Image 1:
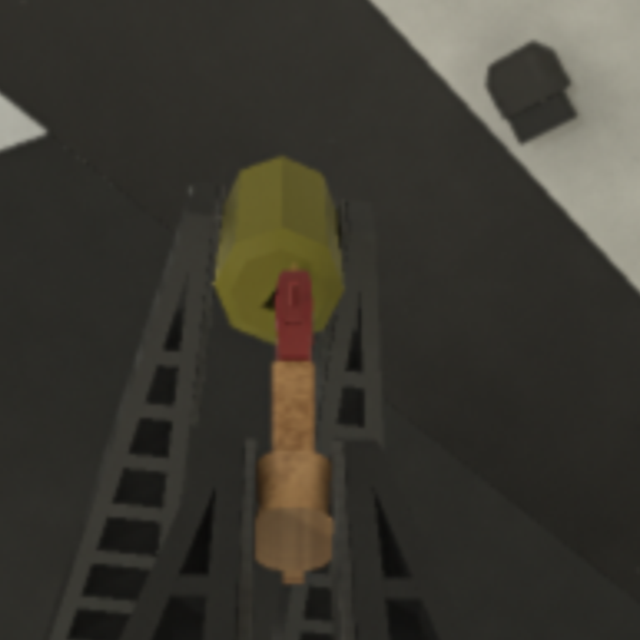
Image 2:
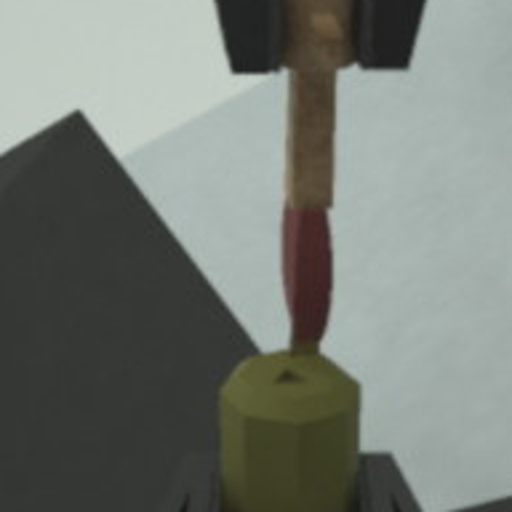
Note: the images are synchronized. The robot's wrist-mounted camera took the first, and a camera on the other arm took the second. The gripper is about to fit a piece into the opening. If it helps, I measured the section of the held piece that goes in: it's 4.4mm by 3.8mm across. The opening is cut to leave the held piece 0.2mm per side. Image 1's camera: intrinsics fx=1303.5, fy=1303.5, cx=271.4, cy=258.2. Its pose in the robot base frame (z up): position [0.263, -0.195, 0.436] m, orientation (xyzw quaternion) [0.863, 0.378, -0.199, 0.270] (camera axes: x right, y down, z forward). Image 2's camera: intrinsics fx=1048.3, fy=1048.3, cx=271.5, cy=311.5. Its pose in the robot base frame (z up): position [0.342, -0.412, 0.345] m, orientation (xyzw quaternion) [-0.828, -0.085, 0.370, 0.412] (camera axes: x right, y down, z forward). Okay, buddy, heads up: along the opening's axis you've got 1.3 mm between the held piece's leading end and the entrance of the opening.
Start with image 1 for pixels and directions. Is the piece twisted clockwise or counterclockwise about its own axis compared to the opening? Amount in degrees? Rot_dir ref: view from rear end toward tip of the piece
Unclear from this view: probably between 8 degrees clockwise and 22 degrees counterclockwise. A closer look or another angle would help.
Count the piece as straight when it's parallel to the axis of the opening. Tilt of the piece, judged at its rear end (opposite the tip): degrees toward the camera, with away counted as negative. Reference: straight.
-11°
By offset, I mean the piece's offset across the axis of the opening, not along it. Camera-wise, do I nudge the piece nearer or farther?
farther
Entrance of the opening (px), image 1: [277, 301]
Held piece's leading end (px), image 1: [294, 274]
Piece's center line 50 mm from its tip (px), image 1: [293, 510]
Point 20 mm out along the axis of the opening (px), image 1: [277, 362]
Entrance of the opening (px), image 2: [290, 377]
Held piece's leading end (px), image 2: [303, 350]
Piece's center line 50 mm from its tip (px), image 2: [314, 14]
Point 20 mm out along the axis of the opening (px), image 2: [290, 244]
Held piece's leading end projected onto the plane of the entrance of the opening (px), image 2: [303, 359]
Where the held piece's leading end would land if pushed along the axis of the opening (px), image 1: [294, 271]
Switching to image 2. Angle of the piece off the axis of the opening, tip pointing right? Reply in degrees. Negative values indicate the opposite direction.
-1
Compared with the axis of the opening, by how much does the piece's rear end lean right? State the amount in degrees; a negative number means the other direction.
1
